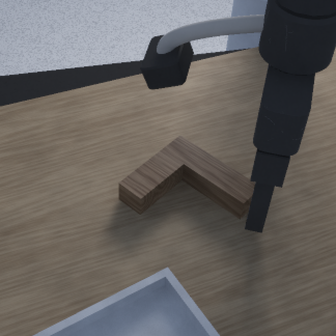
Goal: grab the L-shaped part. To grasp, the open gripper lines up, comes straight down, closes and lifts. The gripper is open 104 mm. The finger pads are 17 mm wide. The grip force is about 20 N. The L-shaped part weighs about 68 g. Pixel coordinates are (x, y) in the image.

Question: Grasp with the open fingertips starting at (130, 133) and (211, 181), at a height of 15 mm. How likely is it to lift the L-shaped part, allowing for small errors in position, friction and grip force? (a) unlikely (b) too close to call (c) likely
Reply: a
